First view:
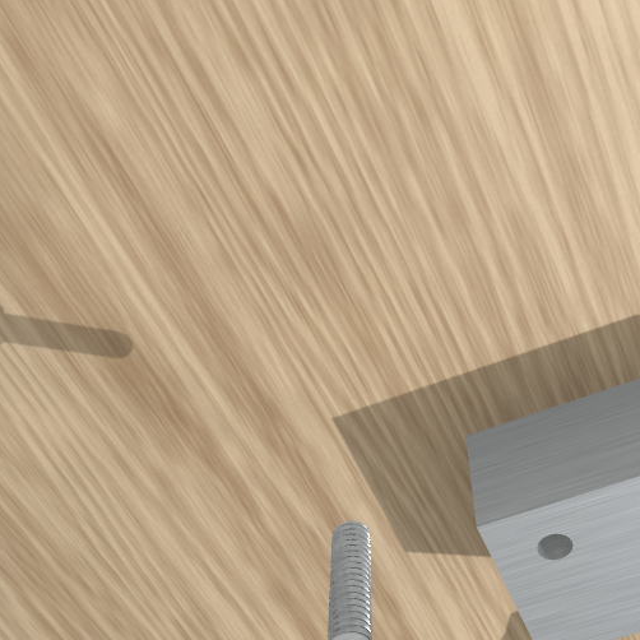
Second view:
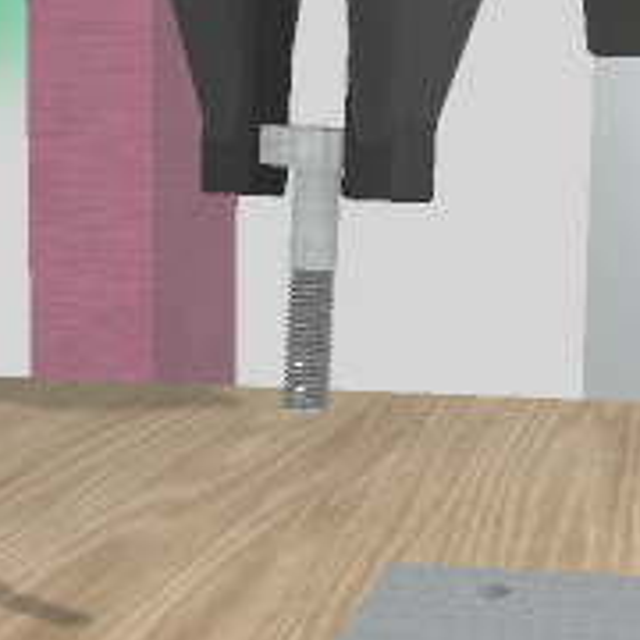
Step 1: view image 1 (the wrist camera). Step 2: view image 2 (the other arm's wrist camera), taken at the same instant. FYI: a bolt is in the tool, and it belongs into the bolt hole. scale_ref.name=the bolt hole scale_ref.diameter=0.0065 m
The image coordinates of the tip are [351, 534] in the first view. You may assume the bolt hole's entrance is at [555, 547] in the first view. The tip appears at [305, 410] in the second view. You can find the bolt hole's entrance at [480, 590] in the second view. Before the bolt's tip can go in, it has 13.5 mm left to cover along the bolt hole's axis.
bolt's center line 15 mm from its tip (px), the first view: [349, 626]
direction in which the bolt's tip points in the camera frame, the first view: [-0.08, -0.38, 0.92]
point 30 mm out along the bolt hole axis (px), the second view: [487, 309]
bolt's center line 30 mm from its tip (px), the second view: [317, 168]
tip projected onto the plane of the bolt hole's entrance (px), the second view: [304, 516]
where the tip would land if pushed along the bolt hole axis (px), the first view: [356, 468]
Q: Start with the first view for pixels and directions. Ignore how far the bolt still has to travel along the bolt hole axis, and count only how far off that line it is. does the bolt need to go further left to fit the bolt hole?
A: no
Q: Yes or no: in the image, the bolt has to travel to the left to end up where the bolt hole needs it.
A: No
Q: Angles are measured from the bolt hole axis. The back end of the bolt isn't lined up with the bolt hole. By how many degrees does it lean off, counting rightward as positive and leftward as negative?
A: +3.0°
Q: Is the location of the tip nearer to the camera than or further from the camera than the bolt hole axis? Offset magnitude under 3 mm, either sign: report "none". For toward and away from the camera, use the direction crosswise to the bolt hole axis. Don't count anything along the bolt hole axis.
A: nearer
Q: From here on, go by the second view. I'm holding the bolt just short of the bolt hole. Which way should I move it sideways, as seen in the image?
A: Right.
